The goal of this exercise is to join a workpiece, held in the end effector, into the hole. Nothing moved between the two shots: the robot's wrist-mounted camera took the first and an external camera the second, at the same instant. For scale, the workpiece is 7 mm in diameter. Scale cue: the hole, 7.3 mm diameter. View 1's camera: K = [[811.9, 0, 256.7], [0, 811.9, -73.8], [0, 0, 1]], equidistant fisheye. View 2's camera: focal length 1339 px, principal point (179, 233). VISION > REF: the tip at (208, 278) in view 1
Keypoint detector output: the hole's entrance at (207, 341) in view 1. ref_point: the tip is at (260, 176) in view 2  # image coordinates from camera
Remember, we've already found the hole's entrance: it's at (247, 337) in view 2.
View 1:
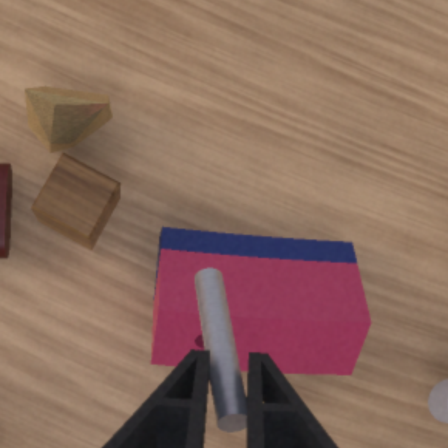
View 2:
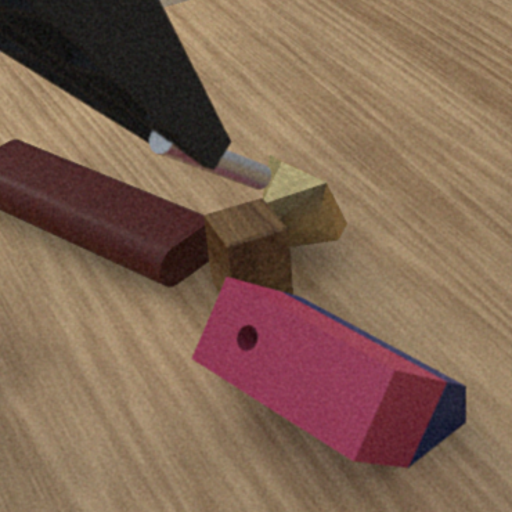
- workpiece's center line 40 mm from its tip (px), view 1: (230, 406)
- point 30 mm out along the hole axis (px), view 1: (209, 422)
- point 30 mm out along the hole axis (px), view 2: (176, 322)
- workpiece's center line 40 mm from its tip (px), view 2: (172, 143)
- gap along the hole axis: 15.7 mm
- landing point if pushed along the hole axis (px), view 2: (294, 189)
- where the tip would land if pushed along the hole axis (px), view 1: (207, 236)
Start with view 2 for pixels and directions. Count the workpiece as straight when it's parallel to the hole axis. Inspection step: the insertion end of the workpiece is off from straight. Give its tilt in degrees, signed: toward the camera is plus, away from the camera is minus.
-5.5°
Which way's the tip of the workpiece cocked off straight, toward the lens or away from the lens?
Away
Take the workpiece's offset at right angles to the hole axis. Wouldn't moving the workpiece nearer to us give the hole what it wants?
No
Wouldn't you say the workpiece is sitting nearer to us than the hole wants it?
Yes
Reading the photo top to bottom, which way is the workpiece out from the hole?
Toward the top
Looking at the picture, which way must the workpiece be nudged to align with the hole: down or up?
Down
